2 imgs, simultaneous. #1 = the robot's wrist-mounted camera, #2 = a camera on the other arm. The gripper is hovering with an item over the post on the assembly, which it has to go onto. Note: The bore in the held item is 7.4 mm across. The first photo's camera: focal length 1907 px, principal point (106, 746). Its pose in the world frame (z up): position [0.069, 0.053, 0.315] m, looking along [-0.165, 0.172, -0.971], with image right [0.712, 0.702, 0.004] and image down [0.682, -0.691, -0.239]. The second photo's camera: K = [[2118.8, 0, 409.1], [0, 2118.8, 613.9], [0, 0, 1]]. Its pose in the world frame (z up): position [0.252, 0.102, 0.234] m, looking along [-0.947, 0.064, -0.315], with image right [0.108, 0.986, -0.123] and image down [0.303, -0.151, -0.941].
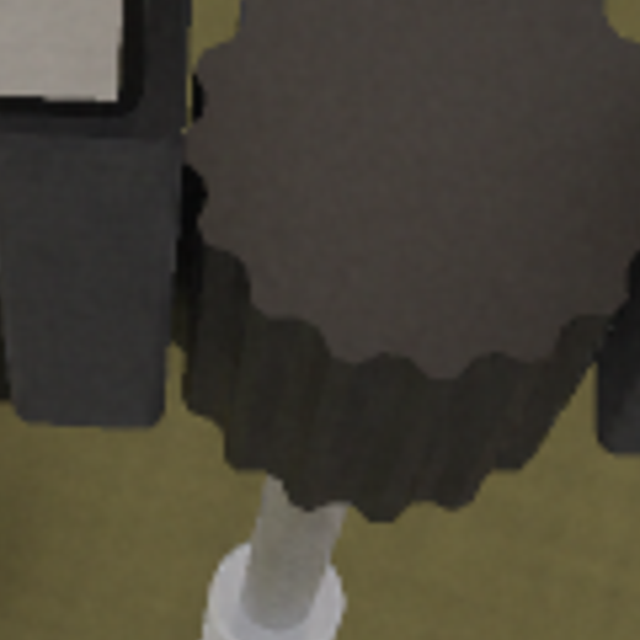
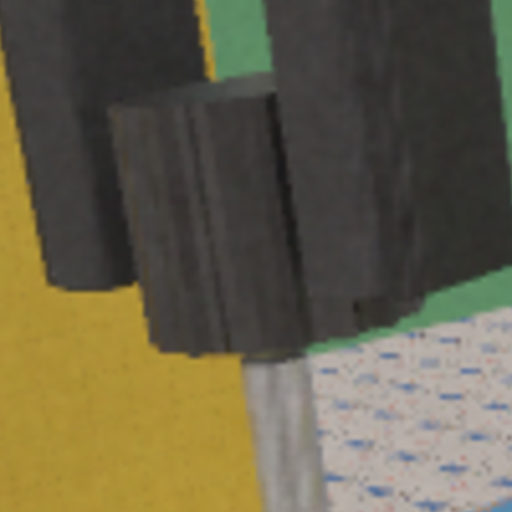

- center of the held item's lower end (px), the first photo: (373, 328)
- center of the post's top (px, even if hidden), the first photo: (345, 360)
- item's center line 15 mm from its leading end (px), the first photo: (407, 219)
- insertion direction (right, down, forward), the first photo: [0.00, 0.24, 0.97]
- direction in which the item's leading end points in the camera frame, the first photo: [0.00, 0.22, 0.97]
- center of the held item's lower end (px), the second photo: (288, 322)
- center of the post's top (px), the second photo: (272, 351)
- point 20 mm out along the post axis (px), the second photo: (243, 150)
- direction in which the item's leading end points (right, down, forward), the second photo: [0.14, 0.94, 0.32]
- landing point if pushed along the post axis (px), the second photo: (292, 348)
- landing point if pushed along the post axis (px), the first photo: (368, 345)
